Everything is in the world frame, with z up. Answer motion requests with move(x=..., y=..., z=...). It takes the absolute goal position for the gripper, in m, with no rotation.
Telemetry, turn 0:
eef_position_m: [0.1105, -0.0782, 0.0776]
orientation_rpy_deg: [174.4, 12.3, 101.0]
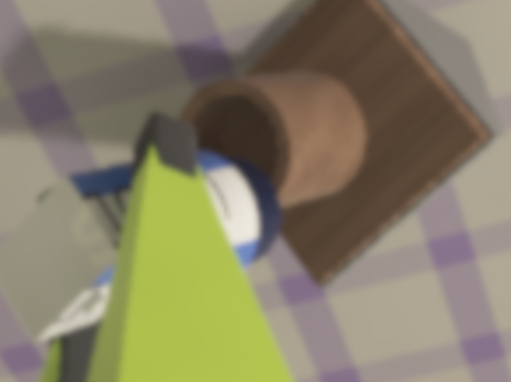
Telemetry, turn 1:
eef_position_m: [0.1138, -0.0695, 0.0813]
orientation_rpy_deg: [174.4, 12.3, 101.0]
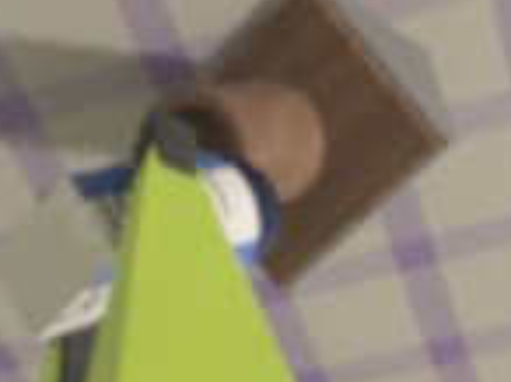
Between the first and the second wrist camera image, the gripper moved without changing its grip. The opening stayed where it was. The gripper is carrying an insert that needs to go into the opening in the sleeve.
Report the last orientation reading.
[174.4, 12.3, 101.0]
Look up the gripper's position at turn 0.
[0.1105, -0.0782, 0.0776]
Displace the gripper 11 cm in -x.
move(x=0.0038, y=-0.0695, z=0.0813)
